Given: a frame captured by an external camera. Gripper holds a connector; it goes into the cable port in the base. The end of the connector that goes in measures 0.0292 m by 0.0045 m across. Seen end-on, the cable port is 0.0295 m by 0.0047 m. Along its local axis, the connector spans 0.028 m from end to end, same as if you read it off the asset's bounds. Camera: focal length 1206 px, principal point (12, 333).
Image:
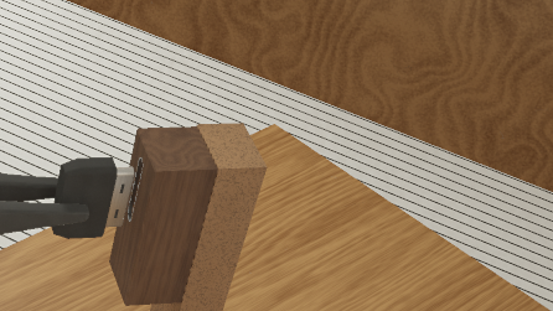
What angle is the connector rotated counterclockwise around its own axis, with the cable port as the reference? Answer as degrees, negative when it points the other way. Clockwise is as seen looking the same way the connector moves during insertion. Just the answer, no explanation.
-2
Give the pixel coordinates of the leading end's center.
(126, 197)
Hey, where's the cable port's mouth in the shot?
(135, 189)
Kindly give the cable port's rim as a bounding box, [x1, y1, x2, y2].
[127, 156, 143, 222]
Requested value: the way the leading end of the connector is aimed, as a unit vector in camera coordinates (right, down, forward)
[0.97, -0.06, 0.22]
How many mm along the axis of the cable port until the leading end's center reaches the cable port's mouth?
3.2 mm
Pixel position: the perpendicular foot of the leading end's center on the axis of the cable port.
(127, 190)
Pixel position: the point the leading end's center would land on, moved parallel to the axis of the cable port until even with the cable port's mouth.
(134, 196)
